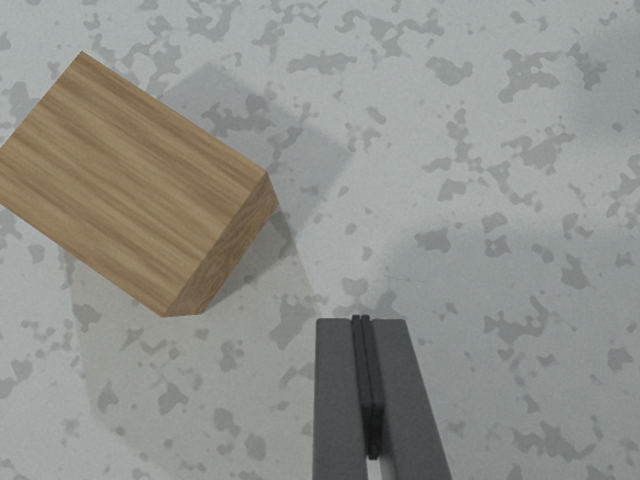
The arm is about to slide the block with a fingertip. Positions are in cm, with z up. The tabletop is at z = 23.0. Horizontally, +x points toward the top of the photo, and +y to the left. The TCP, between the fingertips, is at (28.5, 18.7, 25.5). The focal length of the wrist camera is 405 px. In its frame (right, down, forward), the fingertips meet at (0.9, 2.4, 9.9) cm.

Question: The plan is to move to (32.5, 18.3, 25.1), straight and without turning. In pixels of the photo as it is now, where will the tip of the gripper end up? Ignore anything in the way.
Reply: (367, 187)

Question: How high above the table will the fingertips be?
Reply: 2.1 cm

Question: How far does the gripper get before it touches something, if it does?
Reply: All the way

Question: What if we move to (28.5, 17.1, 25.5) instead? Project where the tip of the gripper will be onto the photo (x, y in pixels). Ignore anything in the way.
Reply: (423, 339)
